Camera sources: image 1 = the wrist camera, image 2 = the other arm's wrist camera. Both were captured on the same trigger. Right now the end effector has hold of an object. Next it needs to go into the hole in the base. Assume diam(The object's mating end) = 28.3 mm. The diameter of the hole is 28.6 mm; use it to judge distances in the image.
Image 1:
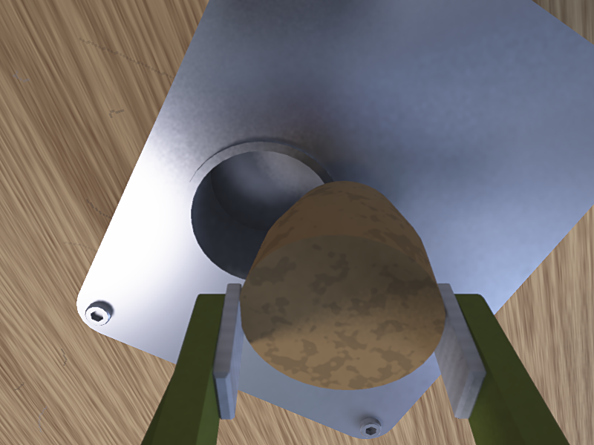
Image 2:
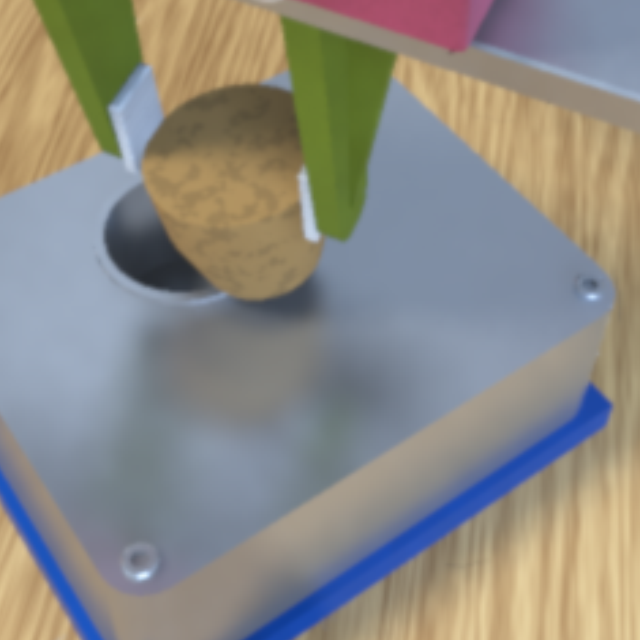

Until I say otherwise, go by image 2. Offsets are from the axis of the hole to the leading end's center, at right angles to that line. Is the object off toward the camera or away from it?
toward
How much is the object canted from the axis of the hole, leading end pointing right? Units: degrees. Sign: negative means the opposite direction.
9
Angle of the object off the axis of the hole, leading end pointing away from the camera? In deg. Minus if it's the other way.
2
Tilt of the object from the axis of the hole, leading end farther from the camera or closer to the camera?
Farther
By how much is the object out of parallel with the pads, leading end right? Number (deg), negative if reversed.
7
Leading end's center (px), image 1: [343, 230]
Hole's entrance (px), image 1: [263, 220]
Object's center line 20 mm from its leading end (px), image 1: [340, 298]
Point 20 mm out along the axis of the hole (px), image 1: [256, 272]
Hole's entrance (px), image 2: [184, 229]
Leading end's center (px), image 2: [261, 248]
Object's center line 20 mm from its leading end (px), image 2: [240, 172]
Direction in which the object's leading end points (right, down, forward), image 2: [0.11, 0.65, 0.75]
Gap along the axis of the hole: 3.6 mm
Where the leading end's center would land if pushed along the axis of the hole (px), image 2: [261, 261]
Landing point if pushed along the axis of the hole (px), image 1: [342, 223]
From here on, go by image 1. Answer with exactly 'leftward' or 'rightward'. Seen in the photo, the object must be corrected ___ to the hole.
leftward
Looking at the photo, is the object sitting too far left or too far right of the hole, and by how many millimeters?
Too far right, 15.6 mm
